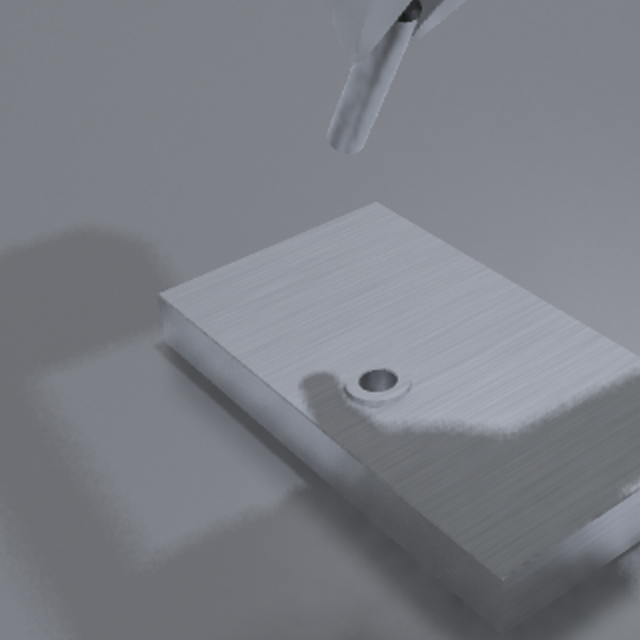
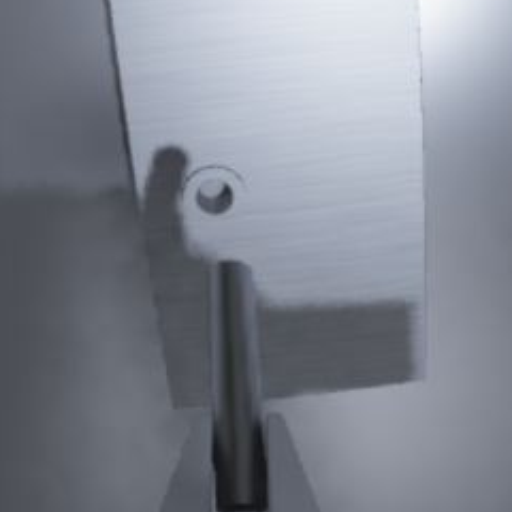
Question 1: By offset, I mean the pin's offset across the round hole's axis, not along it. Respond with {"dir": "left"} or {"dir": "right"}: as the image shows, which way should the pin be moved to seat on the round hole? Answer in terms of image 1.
{"dir": "right"}
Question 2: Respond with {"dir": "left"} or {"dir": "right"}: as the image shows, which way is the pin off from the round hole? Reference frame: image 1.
{"dir": "left"}
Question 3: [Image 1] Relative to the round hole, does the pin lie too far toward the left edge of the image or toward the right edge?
It lies too far toward the left edge.
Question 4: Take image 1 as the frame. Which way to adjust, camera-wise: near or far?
Near.
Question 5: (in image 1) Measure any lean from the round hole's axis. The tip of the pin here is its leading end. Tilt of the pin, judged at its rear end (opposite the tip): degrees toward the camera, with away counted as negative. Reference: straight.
30°
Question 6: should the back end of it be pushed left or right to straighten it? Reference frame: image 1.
left
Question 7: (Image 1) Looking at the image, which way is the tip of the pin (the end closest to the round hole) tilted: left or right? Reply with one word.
left
